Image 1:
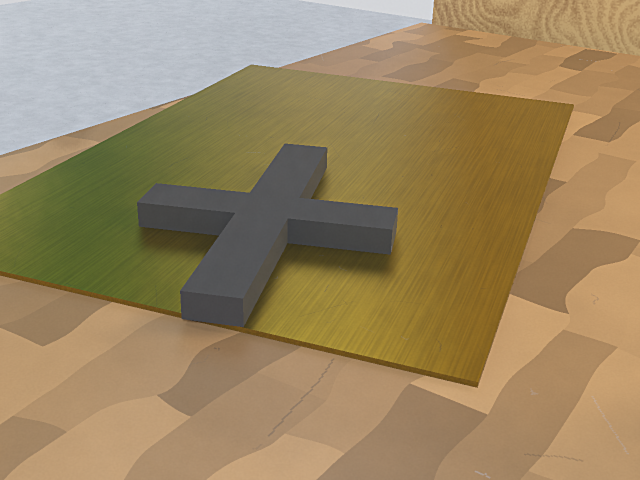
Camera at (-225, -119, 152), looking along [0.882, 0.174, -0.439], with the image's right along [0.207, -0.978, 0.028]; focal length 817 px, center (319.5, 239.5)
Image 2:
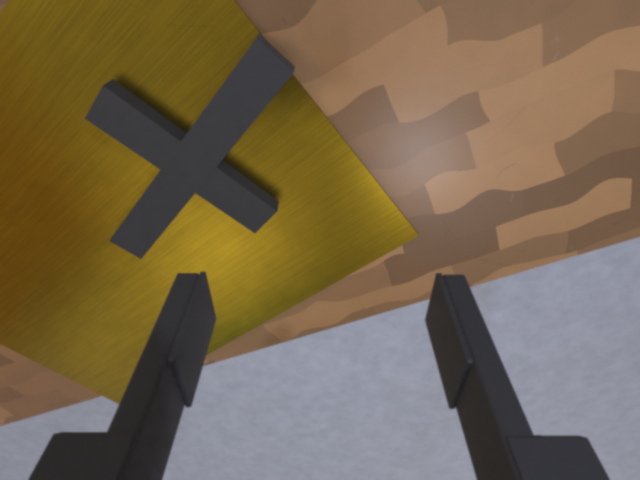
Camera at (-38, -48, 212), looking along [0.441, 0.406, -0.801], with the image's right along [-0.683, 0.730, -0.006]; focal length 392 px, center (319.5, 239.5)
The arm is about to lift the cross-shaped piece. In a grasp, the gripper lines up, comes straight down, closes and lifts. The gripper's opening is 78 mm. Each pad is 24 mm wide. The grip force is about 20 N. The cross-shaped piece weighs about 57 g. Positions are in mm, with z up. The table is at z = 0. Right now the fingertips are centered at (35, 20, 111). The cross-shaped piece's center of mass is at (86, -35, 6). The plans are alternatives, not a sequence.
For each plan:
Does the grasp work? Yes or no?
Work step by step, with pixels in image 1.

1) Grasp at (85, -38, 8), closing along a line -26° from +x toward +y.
Open fingertips: (209, 244) and (329, 188)
Their height above the table: 8 mm
Way in: a finger hits the cross-shaped piece at (228, 247).
Answer: No

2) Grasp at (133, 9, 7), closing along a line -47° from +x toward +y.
Open fingertips: (130, 179) and (277, 154)
Their height above the table: 7 mm
Way in: a finger hits the cross-shaped piece at (281, 149).
Answer: No
